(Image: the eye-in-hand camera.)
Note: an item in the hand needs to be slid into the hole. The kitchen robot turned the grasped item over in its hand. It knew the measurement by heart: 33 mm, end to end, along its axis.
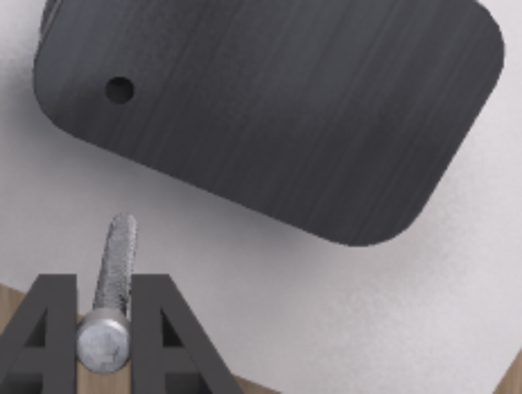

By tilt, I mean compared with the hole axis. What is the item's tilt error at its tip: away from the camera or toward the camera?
The tip is off by 8° away from the camera.
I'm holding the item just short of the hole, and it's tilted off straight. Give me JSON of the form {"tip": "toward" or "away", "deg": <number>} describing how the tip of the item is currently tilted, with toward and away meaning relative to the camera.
{"tip": "away", "deg": 8}
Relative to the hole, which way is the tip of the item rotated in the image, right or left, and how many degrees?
Right, 4 degrees
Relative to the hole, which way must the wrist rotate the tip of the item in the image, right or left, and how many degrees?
Left, 4 degrees
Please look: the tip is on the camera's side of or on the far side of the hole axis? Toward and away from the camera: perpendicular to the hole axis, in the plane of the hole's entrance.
far side
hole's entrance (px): (119, 90)
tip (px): (124, 227)
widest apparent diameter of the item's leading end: 29 px
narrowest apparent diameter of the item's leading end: 27 px
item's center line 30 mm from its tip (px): (105, 335)
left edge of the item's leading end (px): (109, 227)
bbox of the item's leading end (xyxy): [109, 213, 138, 240]
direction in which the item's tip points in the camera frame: [0.09, -0.15, 0.99]
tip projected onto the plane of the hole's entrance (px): (121, 113)
